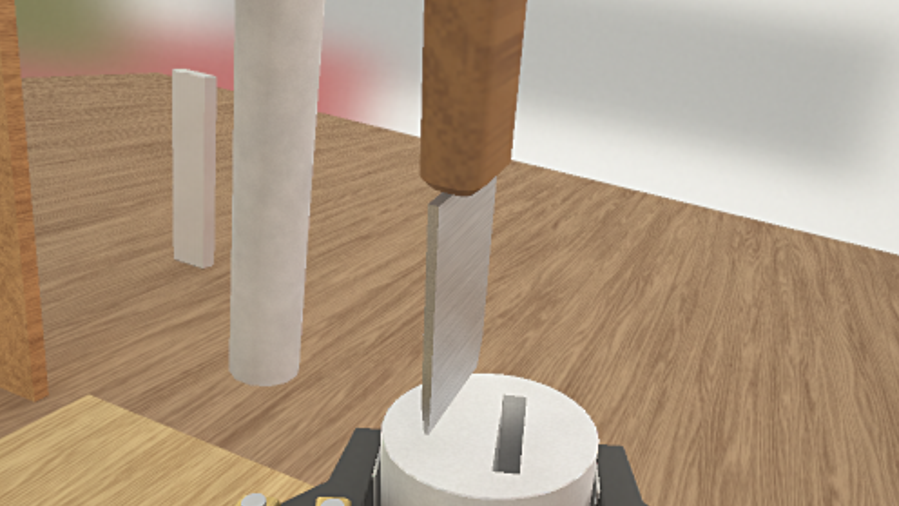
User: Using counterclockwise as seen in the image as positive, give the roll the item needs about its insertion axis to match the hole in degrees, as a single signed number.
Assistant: 16
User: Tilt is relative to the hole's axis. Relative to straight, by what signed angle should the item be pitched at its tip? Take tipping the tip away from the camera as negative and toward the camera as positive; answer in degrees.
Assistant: +10°
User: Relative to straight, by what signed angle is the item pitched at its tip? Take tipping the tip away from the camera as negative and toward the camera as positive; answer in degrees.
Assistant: -10°
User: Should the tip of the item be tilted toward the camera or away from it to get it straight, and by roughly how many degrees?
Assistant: Toward the camera, 10°
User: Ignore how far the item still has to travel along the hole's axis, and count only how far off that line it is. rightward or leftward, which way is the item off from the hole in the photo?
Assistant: leftward
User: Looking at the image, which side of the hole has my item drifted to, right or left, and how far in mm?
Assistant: Left, 13 mm
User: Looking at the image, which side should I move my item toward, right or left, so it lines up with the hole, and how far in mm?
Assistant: Right, 13 mm
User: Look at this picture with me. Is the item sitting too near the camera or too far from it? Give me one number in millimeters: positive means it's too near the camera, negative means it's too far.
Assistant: -1 mm
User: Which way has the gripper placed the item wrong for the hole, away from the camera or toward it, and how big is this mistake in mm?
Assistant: Away from the camera, 1 mm.
